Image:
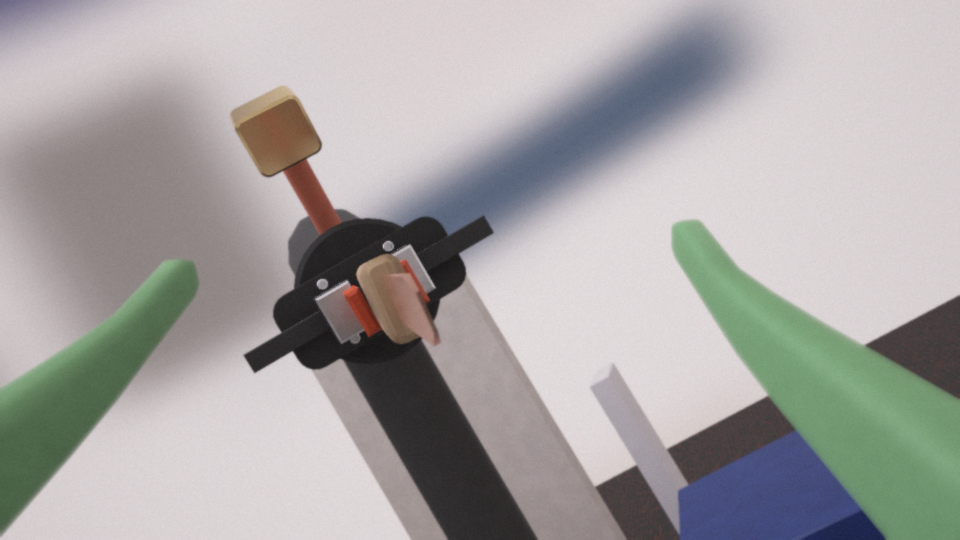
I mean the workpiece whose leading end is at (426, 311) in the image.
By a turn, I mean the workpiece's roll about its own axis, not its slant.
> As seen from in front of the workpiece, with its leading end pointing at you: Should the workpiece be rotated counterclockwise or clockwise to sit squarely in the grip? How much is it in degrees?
Counterclockwise, 6 degrees
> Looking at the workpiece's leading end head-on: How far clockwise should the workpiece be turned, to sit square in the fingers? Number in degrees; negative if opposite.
-6
